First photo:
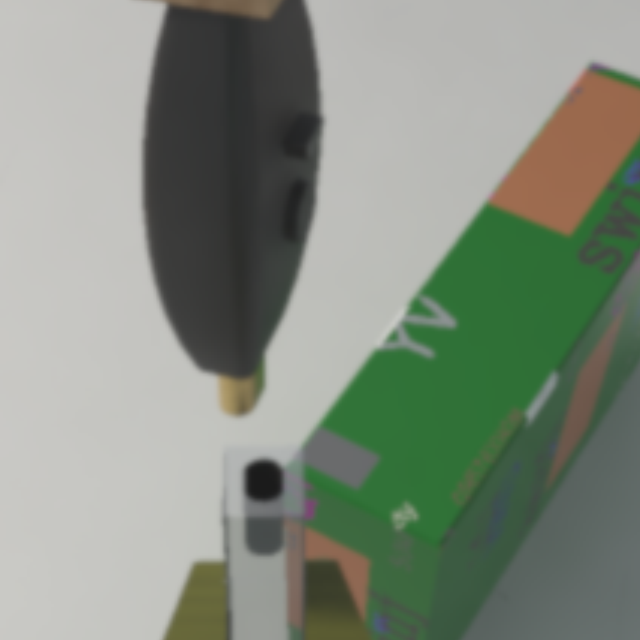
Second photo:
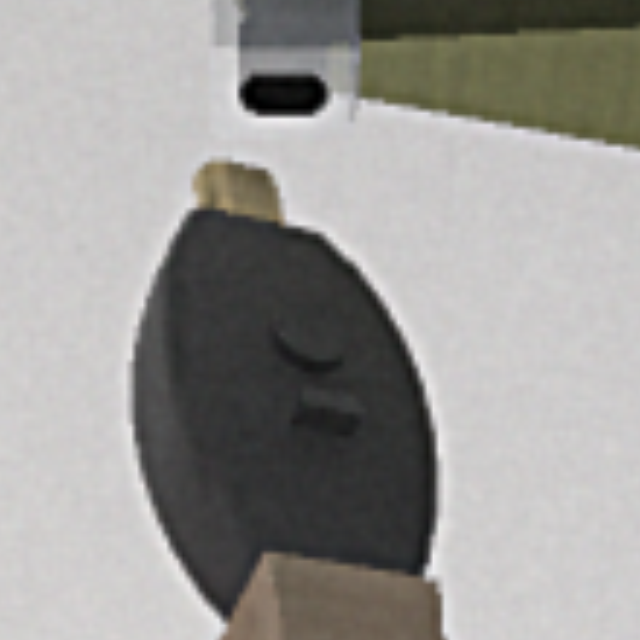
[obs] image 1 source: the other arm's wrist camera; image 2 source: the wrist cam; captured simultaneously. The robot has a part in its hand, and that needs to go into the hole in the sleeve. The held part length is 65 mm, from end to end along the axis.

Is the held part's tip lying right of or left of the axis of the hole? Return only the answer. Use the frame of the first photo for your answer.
left
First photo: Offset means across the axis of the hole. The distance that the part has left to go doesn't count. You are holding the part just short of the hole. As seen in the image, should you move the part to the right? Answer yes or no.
Yes
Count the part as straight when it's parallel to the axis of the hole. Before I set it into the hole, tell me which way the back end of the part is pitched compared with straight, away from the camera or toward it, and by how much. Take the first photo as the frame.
Toward the camera by 7°
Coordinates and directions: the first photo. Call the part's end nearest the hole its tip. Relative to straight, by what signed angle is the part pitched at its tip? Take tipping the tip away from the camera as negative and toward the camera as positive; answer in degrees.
-7°
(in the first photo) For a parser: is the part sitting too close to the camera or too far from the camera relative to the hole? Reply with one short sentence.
It is too far from the camera.
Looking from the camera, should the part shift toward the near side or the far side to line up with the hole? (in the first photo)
Near side
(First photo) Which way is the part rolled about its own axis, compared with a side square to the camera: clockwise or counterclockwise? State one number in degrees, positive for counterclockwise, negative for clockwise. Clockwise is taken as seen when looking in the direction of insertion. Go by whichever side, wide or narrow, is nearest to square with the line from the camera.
-21
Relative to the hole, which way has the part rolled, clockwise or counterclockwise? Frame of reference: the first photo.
clockwise
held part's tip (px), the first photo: (242, 395)
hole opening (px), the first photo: (263, 480)
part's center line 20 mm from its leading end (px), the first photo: (235, 190)
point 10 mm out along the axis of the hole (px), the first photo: (261, 384)
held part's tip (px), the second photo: (234, 182)
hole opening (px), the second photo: (284, 94)
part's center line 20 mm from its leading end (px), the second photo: (279, 409)
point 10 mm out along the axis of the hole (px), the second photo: (288, 199)
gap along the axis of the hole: 6.6 mm
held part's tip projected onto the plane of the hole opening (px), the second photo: (233, 114)
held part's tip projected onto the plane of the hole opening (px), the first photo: (244, 456)
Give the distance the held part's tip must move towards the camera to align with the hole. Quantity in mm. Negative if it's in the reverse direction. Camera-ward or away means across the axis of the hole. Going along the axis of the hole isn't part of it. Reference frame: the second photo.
1.5
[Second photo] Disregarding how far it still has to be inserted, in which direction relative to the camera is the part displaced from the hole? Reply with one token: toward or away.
away
